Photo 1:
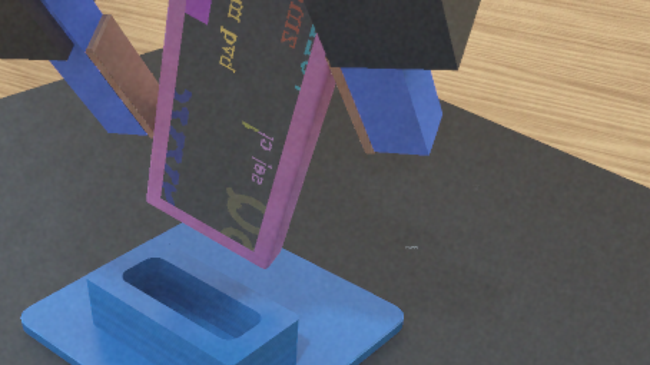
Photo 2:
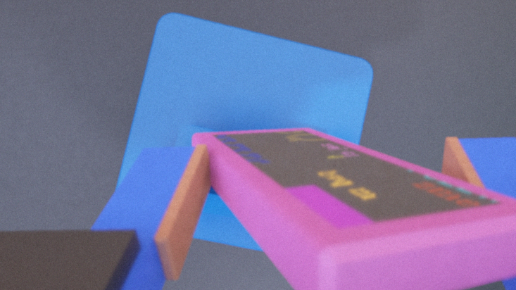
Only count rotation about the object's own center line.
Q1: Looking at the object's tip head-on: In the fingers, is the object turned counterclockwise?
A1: Yes
